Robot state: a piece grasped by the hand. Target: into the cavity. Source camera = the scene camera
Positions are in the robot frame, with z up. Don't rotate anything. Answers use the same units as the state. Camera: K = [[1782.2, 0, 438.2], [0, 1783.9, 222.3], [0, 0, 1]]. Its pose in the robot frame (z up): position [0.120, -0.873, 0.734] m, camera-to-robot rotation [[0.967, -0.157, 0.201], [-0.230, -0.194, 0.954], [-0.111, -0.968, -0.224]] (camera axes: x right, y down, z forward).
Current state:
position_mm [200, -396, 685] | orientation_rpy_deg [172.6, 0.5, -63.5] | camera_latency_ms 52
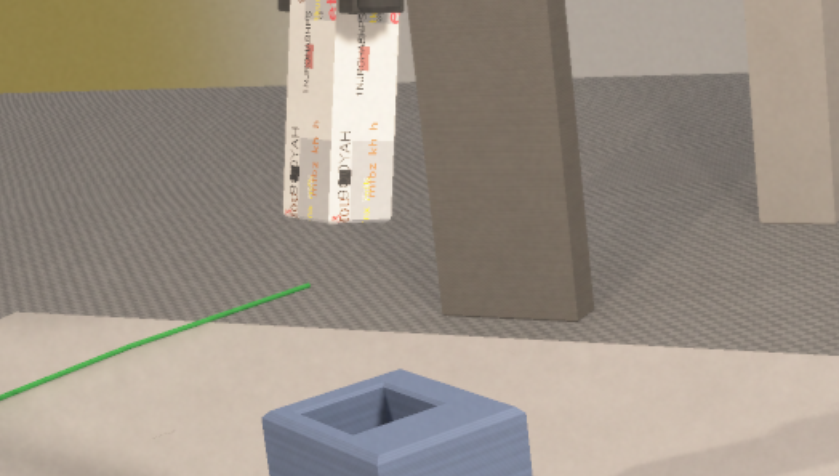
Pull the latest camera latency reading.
52 ms
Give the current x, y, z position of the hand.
[200, -396, 685]
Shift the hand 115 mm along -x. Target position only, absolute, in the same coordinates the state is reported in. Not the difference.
[85, -396, 685]
